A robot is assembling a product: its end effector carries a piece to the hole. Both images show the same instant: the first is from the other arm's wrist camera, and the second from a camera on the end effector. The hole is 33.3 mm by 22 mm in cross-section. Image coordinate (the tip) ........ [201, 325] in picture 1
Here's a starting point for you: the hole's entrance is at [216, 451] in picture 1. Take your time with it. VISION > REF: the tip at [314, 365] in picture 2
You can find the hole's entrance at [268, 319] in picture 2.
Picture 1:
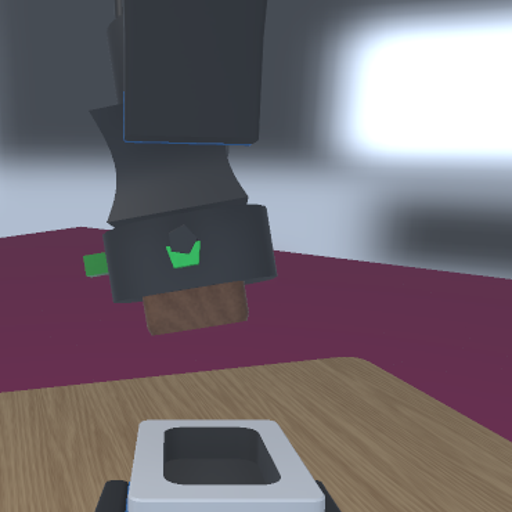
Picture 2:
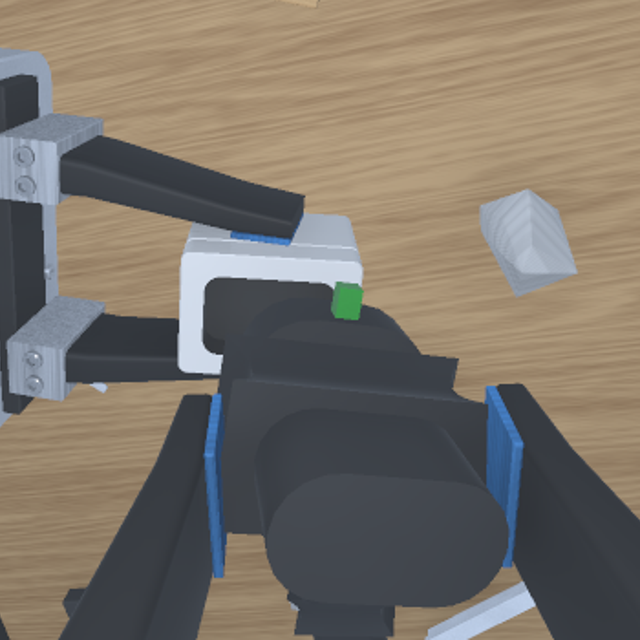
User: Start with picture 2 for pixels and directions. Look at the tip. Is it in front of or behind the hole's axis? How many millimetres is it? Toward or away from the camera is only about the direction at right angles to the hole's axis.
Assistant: 1.5 mm in front
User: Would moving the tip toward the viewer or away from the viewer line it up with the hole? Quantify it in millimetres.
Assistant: 1.5 mm away
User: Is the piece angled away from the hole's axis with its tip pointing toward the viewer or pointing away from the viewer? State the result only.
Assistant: Away
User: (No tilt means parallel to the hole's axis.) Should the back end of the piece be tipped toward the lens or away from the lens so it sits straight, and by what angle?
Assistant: Away from the lens, 9°
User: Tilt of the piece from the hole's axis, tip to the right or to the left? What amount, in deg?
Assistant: 7° left
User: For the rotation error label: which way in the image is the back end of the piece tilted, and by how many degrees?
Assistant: Right, 7°
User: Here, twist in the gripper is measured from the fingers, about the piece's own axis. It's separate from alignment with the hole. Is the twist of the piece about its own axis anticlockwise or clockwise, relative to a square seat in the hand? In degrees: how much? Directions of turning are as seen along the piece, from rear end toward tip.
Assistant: 11° clockwise
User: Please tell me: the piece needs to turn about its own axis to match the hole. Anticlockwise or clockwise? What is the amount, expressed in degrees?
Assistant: 6° anticlockwise
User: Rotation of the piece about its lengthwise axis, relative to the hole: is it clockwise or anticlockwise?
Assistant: Clockwise
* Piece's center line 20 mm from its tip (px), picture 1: [187, 236]
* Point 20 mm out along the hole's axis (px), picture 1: [217, 357]
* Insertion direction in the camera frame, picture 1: [0.00, 0.99, 0.12]
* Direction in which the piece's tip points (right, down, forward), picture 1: [0.16, 0.99, 0.01]
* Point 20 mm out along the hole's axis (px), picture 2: [267, 360]
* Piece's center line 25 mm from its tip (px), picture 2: [337, 417]
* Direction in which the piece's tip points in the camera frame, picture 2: [-0.14, -0.17, 0.98]
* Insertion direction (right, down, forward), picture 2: [-0.02, -0.32, 0.95]
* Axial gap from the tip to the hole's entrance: 25.2 mm
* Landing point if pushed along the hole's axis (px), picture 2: [309, 312]
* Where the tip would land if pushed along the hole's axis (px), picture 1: [200, 435]
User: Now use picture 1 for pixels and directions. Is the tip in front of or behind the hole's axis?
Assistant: Behind
